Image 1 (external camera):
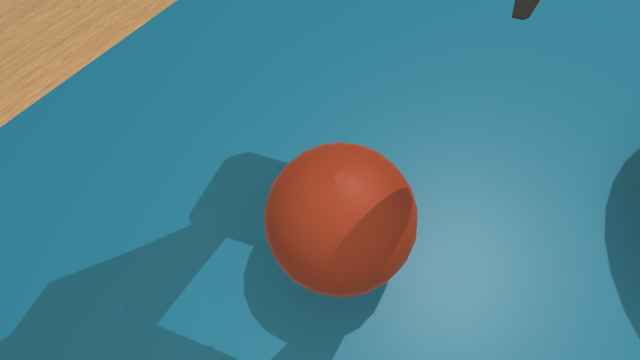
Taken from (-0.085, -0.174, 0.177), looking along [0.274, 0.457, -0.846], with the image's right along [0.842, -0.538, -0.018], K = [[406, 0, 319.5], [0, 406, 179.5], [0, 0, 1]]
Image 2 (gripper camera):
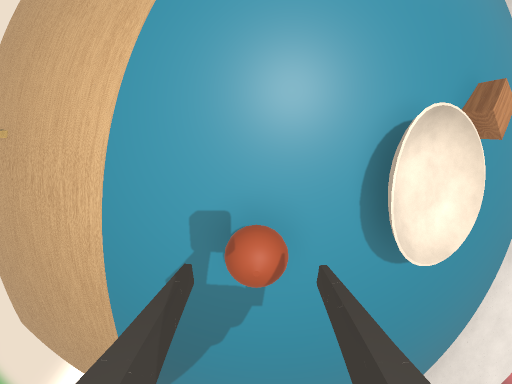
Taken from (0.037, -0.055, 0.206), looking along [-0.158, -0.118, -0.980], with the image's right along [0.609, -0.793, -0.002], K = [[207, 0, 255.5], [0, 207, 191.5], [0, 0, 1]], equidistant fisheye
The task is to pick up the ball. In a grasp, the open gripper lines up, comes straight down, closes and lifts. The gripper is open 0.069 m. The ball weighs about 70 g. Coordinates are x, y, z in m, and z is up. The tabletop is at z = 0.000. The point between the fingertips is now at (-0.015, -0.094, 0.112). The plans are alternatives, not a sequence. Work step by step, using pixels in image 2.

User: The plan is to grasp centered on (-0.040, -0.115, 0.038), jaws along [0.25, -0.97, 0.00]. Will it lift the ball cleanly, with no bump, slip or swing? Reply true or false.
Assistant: Open fingertips: (222, 246) and (290, 271)
Their height above the table: 0.038 m
Way in: clear.
The fingers overlap it by 0.023 m from their tips.
Width at the pads: 0.057 m
Once gripped, the pads press on it about 10° from head-on.
Weight: about 70 g
Center of mass: (256, 256), 0.001 m horizontally from the middle of where it's gripped
The pads can hold that.
Answer: true

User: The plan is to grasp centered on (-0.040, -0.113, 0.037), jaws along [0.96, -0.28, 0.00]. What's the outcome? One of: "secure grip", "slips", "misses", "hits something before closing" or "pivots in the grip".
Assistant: Open fingertips: (227, 275) and (287, 238)
Their height above the table: 0.037 m
Way in: clear.
The fingers overlap it by 0.024 m from their tips.
Width at the pads: 0.058 m
Once gripped, the pads press on it about 10° from head-on.
Weight: about 70 g
Center of mass: (256, 256), 0.002 m horizontally from the middle of where it's gripped
The pads can hold that.
Answer: secure grip
